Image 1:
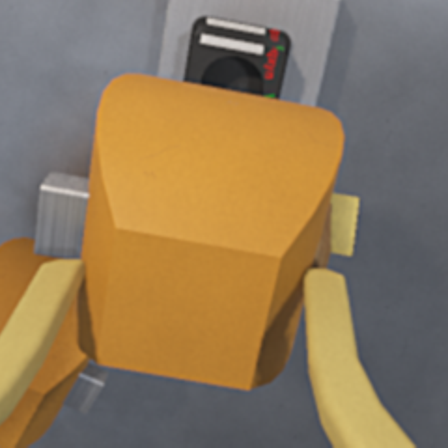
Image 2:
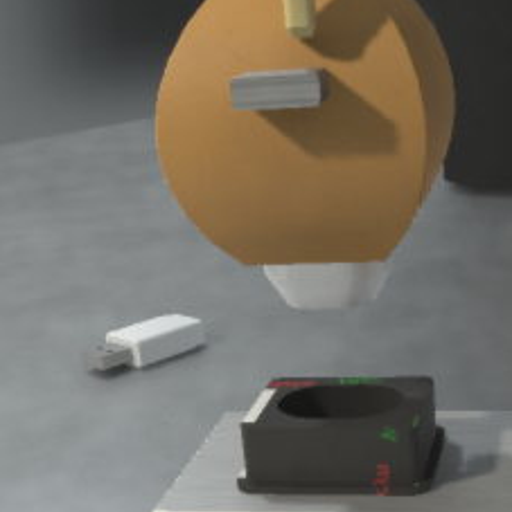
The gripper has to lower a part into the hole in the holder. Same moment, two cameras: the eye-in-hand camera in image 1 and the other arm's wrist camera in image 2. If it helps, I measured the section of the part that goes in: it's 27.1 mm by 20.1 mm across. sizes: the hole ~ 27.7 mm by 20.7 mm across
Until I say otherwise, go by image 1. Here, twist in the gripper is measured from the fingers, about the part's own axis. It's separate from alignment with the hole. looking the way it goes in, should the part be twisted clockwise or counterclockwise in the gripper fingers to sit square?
counterclockwise
